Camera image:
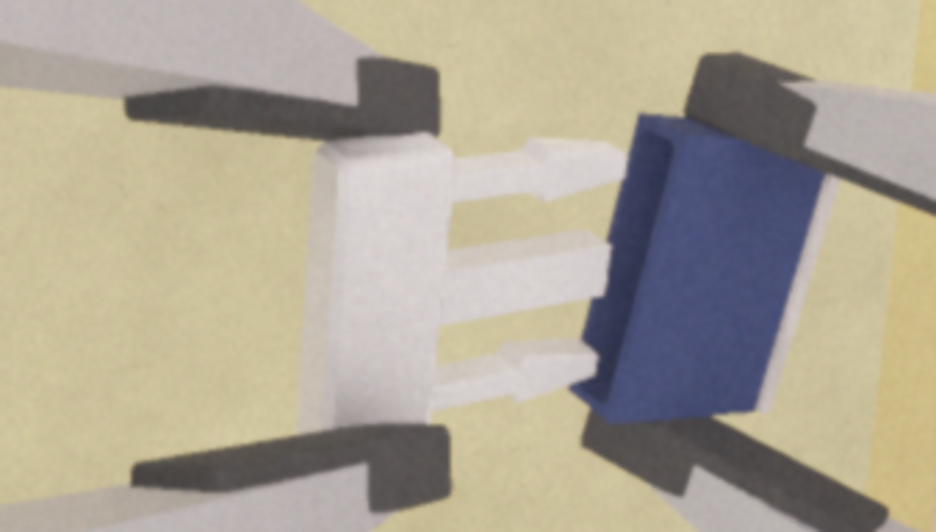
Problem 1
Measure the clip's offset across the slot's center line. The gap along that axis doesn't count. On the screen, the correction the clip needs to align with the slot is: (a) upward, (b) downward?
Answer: (b) downward
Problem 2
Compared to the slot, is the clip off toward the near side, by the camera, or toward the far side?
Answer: Toward the far side, 2 mm.
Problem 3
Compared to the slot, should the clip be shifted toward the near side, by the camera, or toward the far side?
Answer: Toward the near side, 2 mm.
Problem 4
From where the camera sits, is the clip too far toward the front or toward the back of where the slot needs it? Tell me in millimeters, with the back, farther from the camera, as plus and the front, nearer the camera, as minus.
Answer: +2 mm
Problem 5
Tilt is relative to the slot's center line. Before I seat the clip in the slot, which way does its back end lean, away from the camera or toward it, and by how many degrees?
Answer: Away from the camera, by 3 degrees.
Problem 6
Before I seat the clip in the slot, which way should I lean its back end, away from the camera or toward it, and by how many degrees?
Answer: Toward the camera, by 3 degrees.
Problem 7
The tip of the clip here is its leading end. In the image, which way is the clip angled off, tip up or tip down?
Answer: Tip up
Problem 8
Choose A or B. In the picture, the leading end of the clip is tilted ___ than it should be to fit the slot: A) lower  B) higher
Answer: B
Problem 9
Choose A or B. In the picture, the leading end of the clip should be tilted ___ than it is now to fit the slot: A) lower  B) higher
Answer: A
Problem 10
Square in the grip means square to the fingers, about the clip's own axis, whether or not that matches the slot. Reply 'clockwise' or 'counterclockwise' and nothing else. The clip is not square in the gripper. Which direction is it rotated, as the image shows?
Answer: clockwise
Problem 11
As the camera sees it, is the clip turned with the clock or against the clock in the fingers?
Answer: with
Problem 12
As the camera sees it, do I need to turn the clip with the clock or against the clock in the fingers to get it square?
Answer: against
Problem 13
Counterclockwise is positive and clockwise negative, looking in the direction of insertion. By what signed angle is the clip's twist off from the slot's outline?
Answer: -2°
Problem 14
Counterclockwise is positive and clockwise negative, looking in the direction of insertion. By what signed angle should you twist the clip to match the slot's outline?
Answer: +2°
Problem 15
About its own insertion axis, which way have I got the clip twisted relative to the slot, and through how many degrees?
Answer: Clockwise, through 2 degrees.
